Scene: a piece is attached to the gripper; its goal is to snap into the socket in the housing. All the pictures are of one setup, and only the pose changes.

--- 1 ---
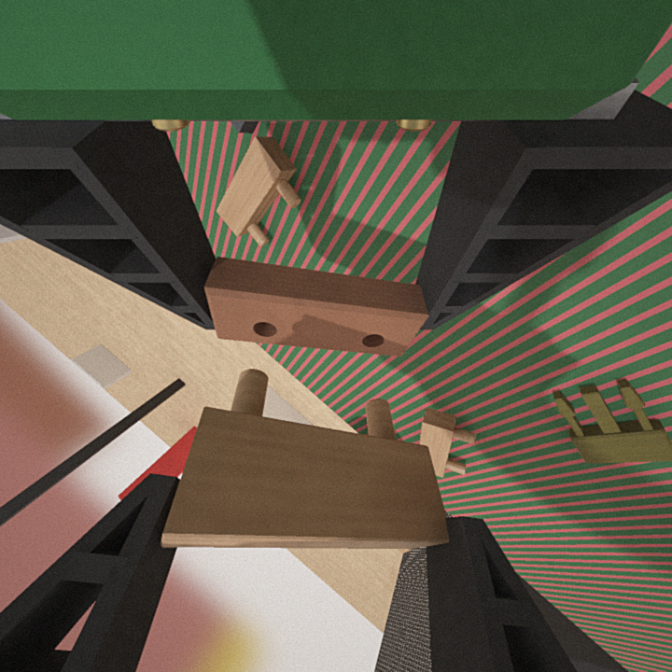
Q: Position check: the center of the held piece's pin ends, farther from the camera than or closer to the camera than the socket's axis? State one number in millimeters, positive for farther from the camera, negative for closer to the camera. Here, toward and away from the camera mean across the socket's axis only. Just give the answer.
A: -3.8

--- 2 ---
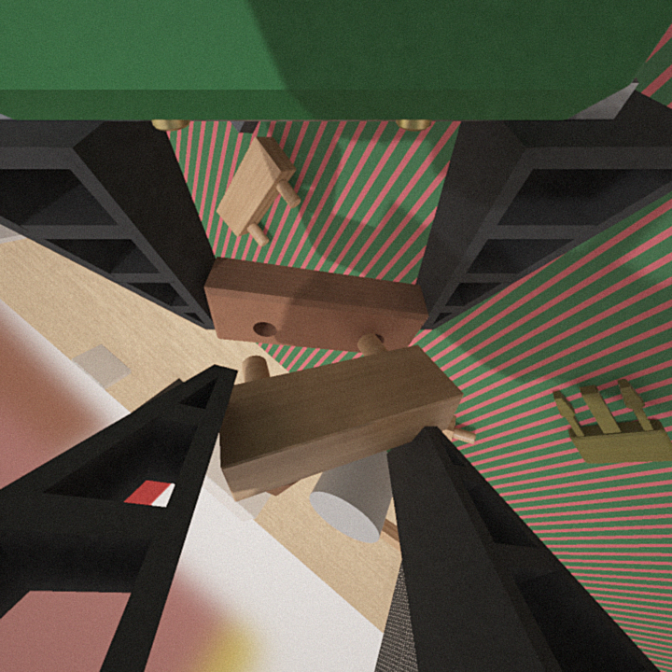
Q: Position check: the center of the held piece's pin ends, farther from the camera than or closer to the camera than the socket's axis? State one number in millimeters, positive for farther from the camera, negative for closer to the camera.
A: -1.4

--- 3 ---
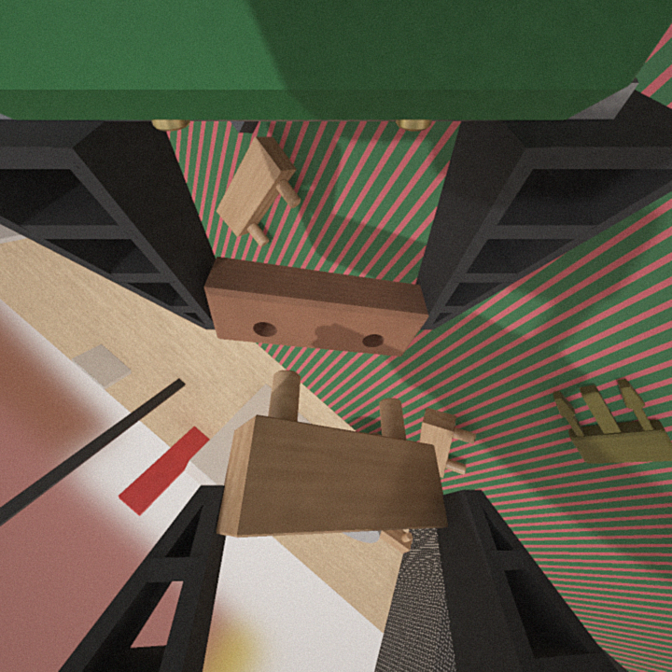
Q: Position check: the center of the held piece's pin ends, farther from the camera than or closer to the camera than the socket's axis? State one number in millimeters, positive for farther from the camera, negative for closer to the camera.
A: 0.9

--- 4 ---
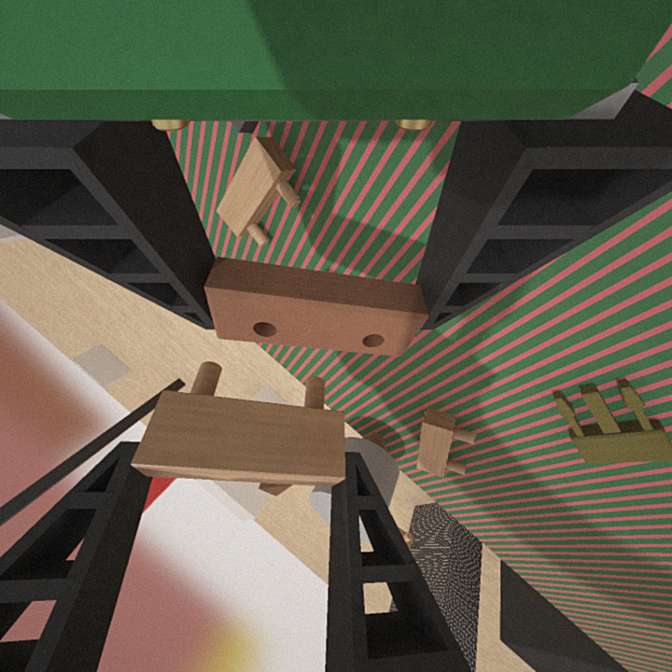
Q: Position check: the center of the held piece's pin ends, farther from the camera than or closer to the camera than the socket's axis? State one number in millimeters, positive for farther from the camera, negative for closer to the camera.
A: 17.9

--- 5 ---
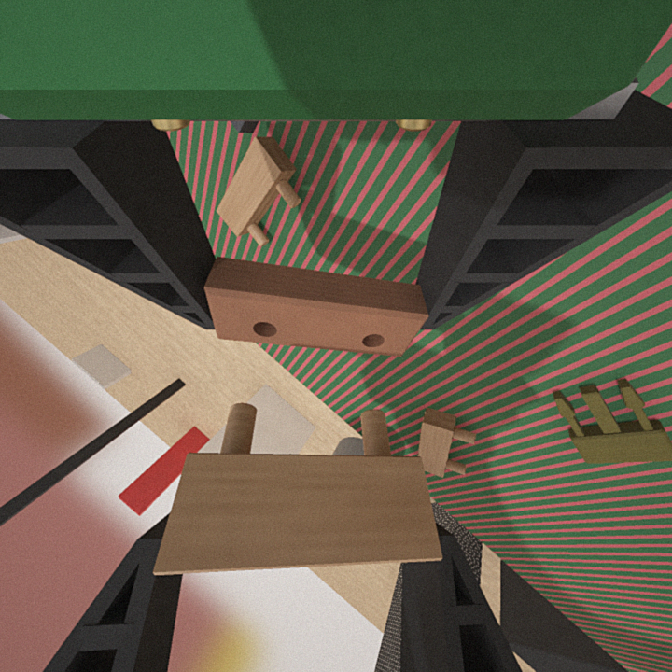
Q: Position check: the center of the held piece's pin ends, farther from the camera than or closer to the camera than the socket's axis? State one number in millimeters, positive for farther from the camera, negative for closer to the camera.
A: 2.5

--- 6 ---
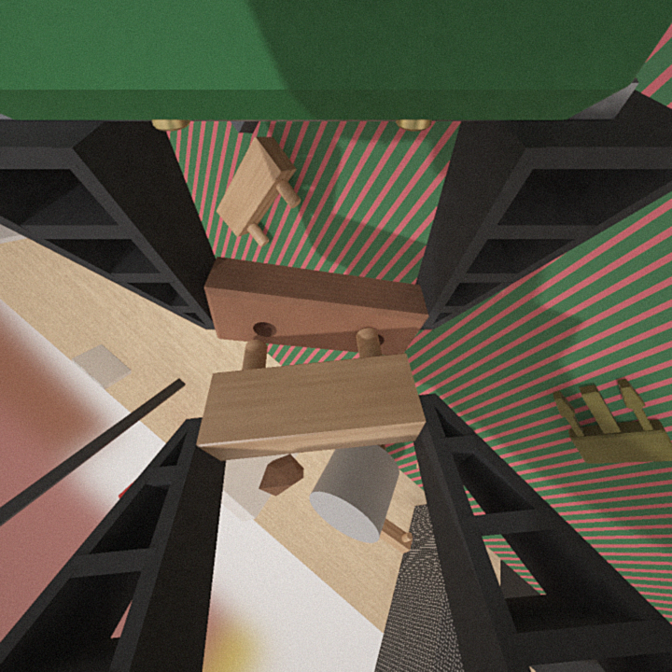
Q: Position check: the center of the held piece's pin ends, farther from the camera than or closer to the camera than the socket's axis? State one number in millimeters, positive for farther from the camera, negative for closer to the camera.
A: 0.3

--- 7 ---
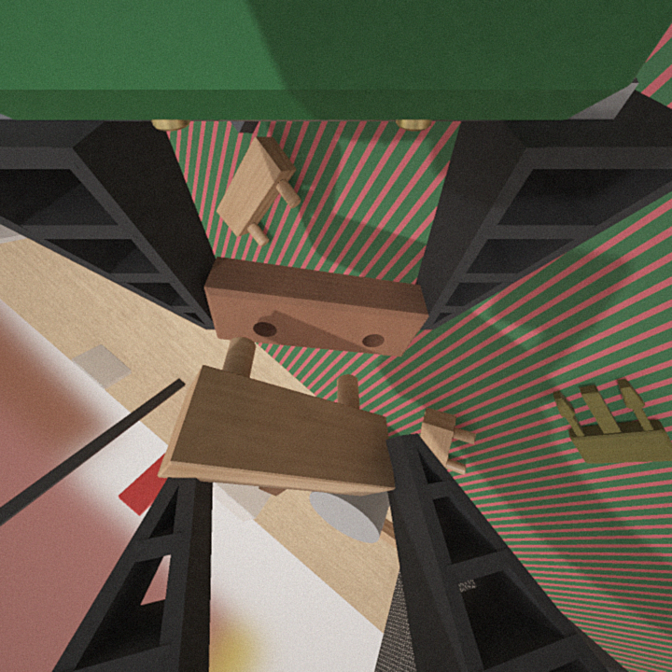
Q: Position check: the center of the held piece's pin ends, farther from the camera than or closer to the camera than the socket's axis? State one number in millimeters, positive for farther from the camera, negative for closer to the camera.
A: 0.8

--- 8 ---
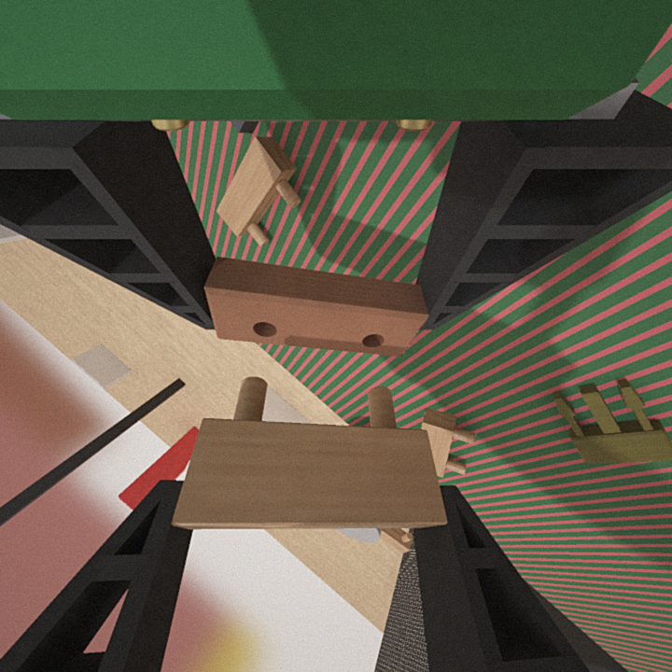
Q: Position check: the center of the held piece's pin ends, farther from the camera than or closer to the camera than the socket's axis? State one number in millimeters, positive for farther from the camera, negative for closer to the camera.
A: 0.0
